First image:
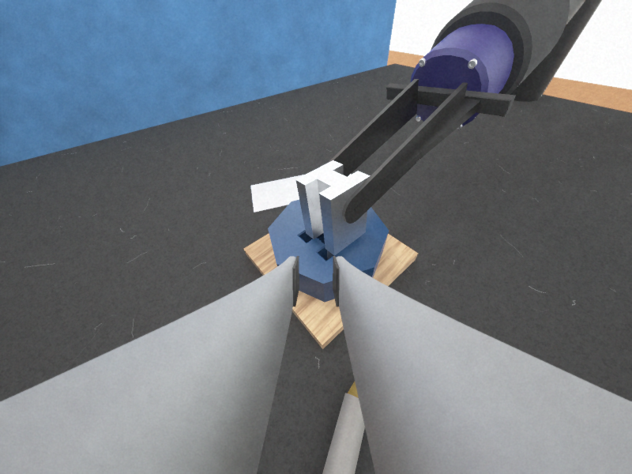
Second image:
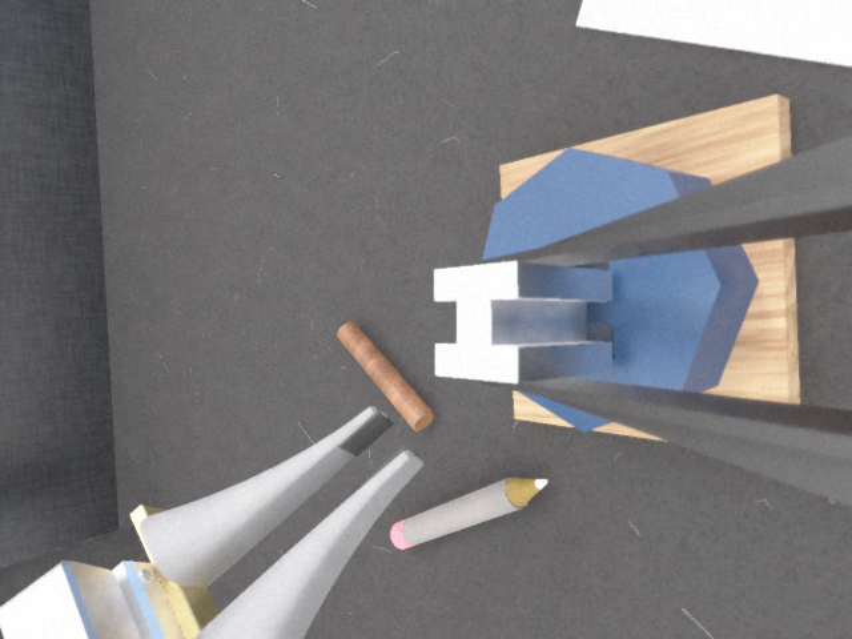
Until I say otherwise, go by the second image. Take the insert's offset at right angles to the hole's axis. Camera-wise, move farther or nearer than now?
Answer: Farther
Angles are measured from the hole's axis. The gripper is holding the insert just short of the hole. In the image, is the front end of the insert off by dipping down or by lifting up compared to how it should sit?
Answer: down
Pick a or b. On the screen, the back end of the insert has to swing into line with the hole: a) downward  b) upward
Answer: a
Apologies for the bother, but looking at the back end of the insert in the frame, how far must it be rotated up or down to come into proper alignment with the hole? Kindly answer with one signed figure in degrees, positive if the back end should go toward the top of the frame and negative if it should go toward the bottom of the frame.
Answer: -5°
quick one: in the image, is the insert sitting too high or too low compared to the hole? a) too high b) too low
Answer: b
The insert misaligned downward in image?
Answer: Yes
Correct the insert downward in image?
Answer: No
